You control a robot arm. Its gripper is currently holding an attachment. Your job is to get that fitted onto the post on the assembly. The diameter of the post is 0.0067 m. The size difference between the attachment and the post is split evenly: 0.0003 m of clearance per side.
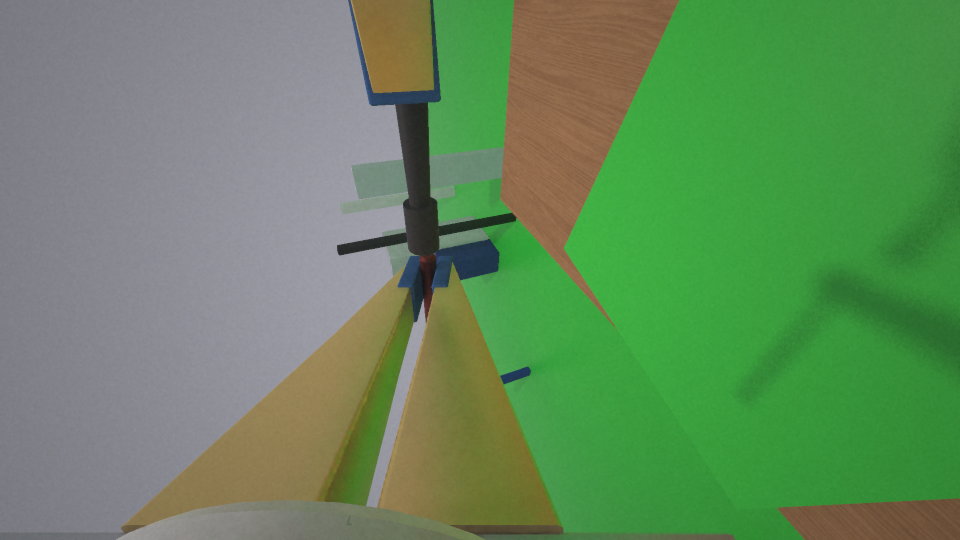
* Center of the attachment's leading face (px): [424, 247]
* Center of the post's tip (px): [427, 255]
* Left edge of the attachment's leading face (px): [408, 248]
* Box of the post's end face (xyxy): [422, 252, 432, 258]
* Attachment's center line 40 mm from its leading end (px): [414, 131]
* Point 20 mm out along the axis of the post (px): [424, 210]
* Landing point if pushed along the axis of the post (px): [425, 270]
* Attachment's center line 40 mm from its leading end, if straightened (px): [414, 130]

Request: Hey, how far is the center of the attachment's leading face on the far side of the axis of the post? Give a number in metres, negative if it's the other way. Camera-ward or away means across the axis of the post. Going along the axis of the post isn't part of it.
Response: -0.0097

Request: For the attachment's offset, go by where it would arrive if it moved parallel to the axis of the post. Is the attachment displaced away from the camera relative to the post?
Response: No
